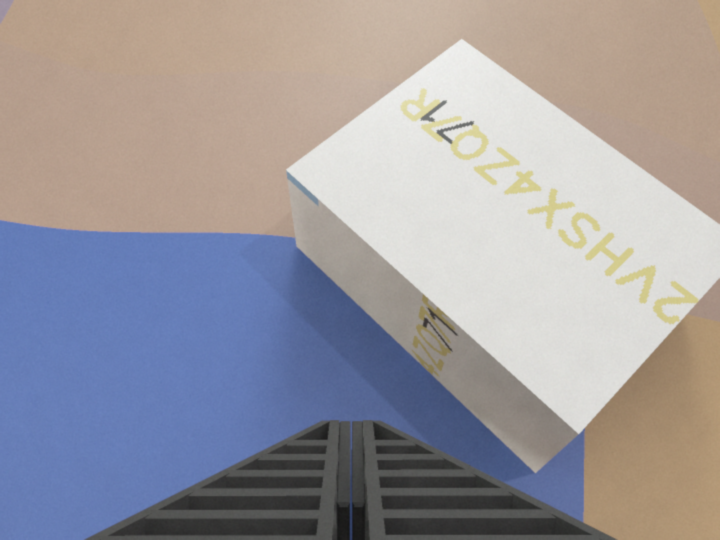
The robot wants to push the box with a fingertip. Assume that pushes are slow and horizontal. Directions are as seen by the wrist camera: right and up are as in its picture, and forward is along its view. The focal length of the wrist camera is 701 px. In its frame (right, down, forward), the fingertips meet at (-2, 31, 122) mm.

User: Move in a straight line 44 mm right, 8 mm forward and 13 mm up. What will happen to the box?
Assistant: It slides, and turns counterclockwise by about 30° (seen from above).

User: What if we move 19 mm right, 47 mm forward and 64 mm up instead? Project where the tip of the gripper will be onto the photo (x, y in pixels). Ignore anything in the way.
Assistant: (430, 135)

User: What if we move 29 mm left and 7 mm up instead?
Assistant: (185, 410)
